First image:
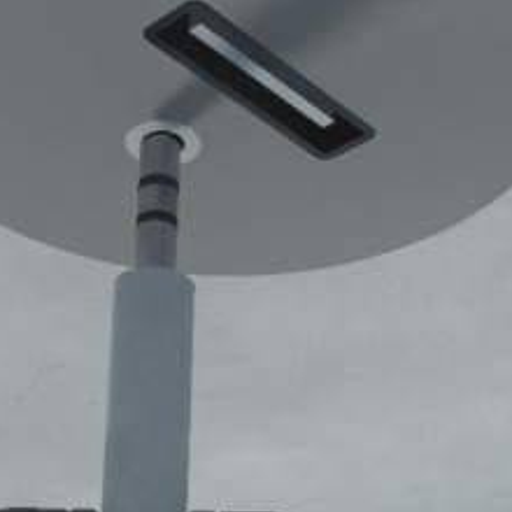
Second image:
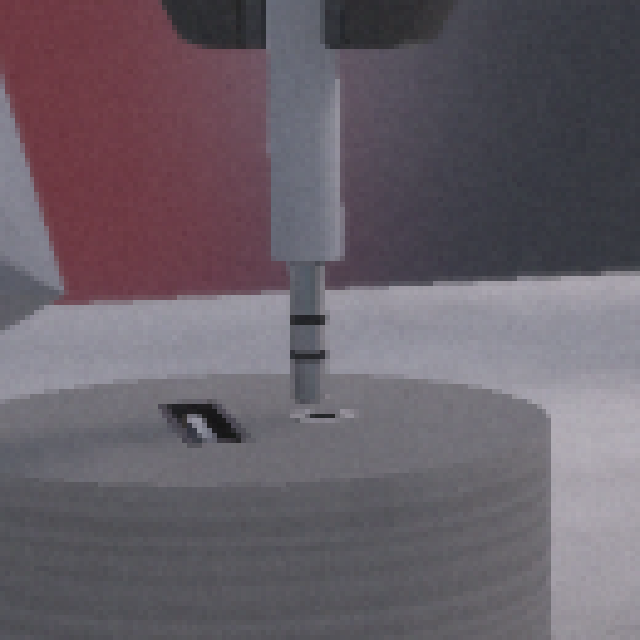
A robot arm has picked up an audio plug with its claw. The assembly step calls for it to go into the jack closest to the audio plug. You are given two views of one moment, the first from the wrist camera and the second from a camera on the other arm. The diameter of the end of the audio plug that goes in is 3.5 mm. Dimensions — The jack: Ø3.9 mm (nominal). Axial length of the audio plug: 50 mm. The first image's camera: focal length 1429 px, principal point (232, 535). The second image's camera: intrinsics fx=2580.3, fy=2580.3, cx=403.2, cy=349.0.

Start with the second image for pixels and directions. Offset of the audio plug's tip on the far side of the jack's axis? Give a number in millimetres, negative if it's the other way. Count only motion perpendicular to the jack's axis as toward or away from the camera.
-2
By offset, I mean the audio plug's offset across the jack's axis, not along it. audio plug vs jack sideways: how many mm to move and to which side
1 mm, right
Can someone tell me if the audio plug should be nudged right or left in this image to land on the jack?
It should be nudged right.
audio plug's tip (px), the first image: (160, 143)
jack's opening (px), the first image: (163, 143)
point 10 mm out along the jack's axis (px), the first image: (158, 242)
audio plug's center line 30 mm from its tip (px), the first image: (146, 466)
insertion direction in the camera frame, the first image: [0.02, -0.94, 0.34]
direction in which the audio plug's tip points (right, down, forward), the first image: [0.02, -0.94, 0.34]
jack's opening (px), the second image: (323, 415)
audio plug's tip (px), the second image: (310, 401)
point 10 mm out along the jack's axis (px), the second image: (321, 314)
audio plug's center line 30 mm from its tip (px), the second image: (303, 92)
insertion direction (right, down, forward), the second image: [0.02, 0.99, 0.15]
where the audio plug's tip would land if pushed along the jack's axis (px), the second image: (310, 419)
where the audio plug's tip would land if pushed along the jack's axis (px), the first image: (161, 126)
